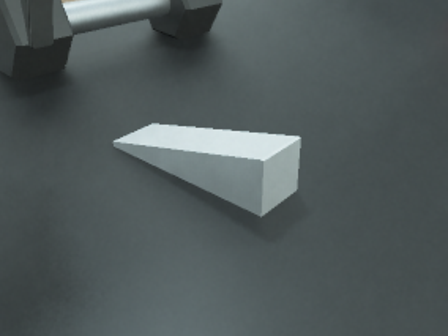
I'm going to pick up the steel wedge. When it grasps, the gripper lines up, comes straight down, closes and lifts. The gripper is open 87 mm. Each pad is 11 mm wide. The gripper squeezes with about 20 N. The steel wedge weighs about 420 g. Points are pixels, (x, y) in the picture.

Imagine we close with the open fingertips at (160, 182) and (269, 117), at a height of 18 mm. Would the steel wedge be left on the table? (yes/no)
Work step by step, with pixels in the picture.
Way in: clear.
The fingers overlap it by 4 mm from their tips.
Width at the pads: 29 mm
Once gripped, the pads press on it head-on.
Weight: about 420 g
Center of mass: (221, 159), 1 mm horizontally from the middle of where it's gripped
The pads can hold that.
Answer: no
